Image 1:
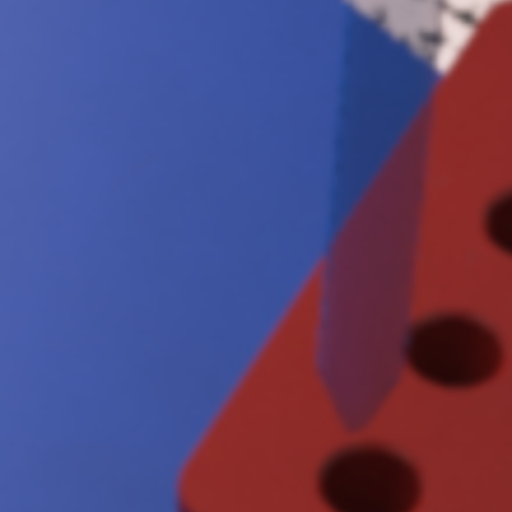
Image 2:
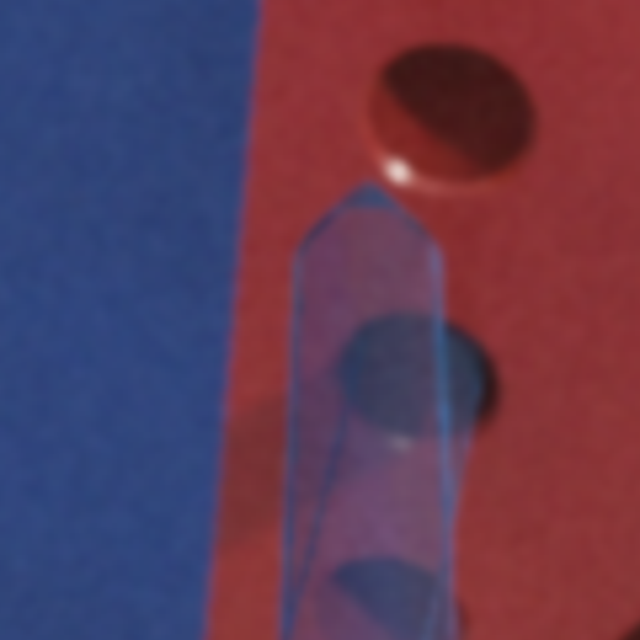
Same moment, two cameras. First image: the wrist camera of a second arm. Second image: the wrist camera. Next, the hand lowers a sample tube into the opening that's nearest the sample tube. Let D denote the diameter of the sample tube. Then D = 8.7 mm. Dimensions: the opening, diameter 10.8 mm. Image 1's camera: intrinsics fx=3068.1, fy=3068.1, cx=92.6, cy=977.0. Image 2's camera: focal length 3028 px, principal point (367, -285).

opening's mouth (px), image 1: (372, 483)
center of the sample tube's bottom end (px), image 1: (354, 426)
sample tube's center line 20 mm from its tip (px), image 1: (370, 263)
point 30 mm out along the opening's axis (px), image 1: (396, 279)
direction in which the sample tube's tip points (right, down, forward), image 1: [-0.01, 0.66, 0.75]
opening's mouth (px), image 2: (448, 120)
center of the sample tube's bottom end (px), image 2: (367, 197)
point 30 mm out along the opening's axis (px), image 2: (375, 418)
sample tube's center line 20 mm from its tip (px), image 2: (367, 394)
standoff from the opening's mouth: 11.6 mm
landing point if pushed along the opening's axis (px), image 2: (395, 93)
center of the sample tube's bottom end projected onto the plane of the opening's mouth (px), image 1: (345, 501)
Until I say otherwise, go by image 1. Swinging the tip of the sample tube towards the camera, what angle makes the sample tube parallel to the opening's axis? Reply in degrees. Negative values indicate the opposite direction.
-10
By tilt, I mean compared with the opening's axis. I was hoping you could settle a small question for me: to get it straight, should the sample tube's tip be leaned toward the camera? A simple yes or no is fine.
No
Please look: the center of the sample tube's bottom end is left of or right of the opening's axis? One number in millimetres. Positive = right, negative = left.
-2.6
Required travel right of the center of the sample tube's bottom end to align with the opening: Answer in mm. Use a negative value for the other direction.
+2.6
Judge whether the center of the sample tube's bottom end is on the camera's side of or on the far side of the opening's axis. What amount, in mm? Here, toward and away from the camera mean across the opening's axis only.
2.9 mm to the camera's side
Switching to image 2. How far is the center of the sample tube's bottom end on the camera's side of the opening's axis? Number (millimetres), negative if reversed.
+1.0
